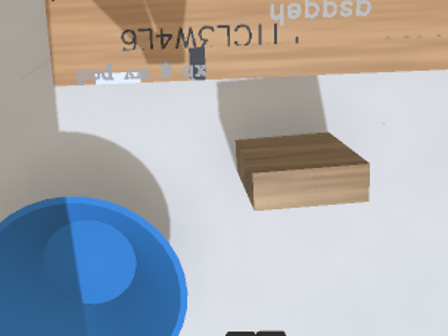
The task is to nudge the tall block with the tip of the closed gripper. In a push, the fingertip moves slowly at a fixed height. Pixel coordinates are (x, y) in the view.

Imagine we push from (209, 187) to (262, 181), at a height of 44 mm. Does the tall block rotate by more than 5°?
No.
